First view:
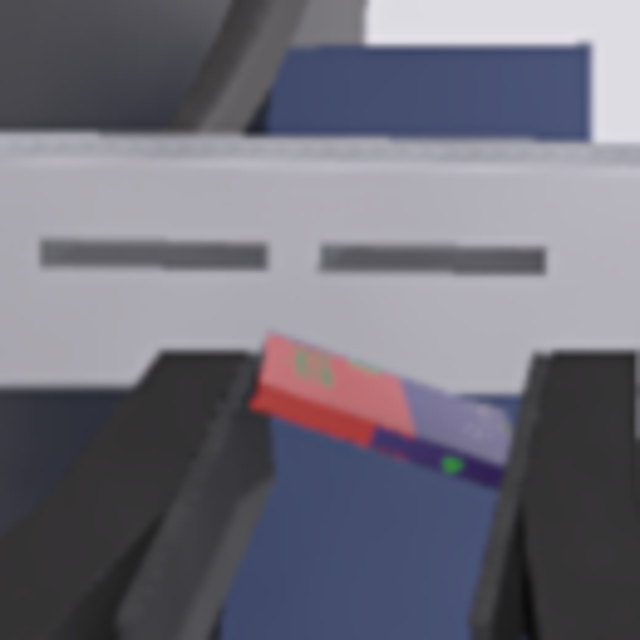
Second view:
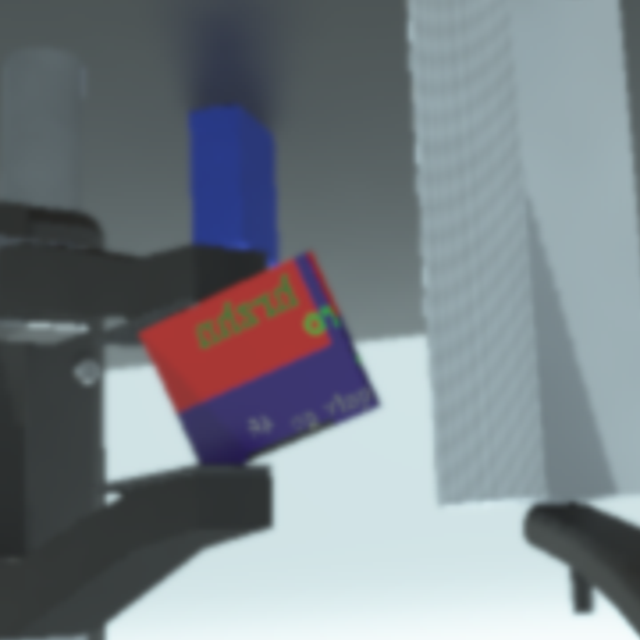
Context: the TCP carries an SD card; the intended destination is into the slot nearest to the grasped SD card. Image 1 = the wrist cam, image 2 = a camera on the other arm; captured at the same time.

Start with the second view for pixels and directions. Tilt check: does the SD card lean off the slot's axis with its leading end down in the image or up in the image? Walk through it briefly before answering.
Leading end at (344, 329)
30 mm back along its center line: (185, 401)
If it were straight, that would be at (197, 357)
The difference has a component of 39.5 px down in the image
At about 6.66 px/mm, that's 39.5 / 6.66 = 5.9 mm
Its rear end leans asin(5.9 / 30) = 11° that way, so its leading end points up in the image
Final answer: up

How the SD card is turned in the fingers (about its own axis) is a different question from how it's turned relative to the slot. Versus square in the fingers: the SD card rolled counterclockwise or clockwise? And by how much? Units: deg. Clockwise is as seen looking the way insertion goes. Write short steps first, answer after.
Across its leading end, its midline runs from (308, 250) to (379, 407)
Square in the fingers, that would run from (325, 251) to (363, 410)
So it's rolled about 21° clockwise
Final answer: 21° clockwise

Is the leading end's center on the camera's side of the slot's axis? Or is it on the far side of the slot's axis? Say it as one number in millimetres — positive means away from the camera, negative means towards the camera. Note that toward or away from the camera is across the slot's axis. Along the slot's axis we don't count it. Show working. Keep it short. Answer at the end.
The second view: leading end at (344, 329), slot at (472, 294)
The first view: leading end at (382, 381), slot at (433, 259)
Let g be the gap along the axis, d the offset away from the second view's camera, and s the offset downward in the second view
s ≈ 1.3 mm
In the second view it looks 18.5 mm out along the axis: 0.81 g - 0.59 d = 18.5
In the first view it looks 11.8 mm out along the axis: 0.27 g + 0.87 d - 0.4 s = 11.8
Solving: g = 27.0 mm, d = 5.8 mm
Final answer: +5.8

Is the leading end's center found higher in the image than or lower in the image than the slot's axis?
lower

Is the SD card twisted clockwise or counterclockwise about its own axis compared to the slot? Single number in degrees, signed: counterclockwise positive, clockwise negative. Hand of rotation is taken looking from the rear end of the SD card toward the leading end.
-20

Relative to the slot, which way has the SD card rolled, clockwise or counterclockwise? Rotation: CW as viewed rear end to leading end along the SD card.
clockwise

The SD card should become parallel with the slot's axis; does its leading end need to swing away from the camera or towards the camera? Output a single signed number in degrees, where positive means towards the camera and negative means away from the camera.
+10

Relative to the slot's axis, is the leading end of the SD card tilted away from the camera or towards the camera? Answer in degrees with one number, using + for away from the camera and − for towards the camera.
+10
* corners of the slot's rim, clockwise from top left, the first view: (319, 242), (547, 246), (547, 276), (318, 272)
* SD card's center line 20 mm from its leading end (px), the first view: (391, 417)
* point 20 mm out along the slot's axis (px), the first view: (397, 303)
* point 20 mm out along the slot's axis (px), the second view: (353, 318)
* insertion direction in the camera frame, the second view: [0.79, -0.16, -0.59]
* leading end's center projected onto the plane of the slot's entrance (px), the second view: (499, 299)
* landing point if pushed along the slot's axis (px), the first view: (432, 311)
